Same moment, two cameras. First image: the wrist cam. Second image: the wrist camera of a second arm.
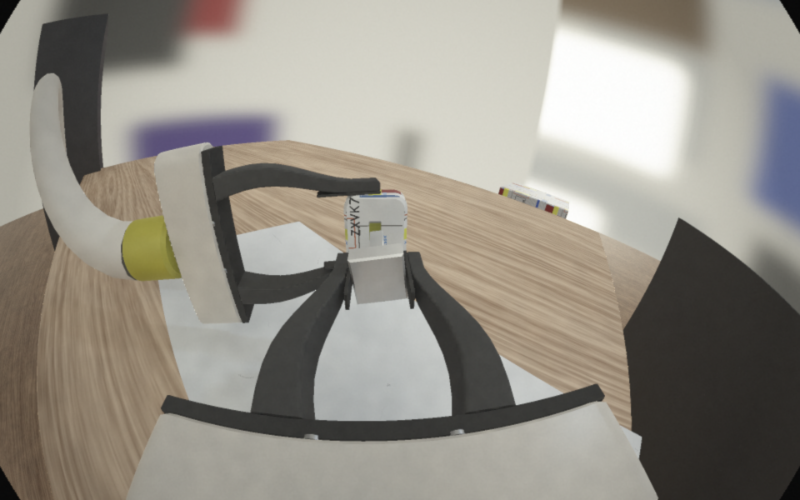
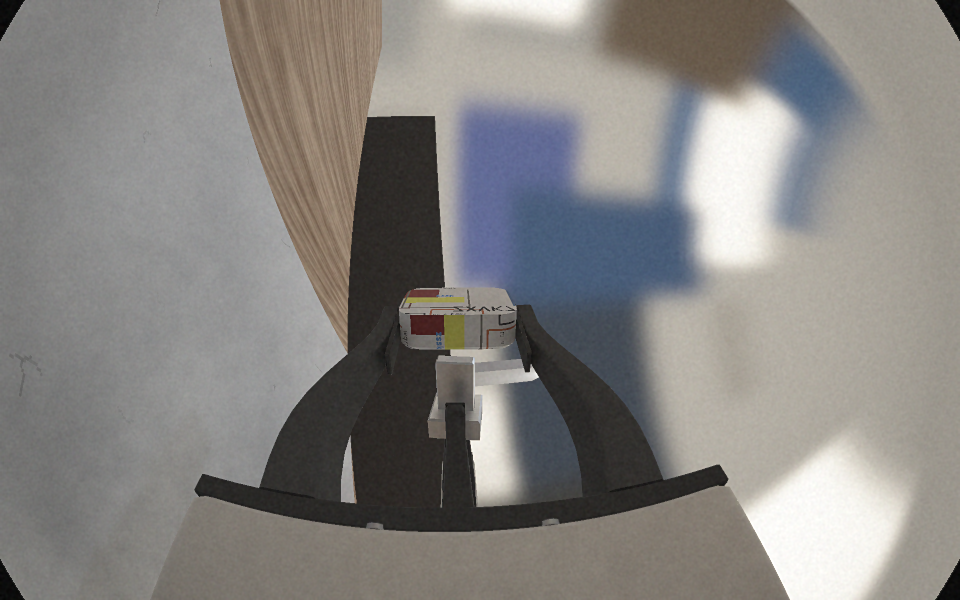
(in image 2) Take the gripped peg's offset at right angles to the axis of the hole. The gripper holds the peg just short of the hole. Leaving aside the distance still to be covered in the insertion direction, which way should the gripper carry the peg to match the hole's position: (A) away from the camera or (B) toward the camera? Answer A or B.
B
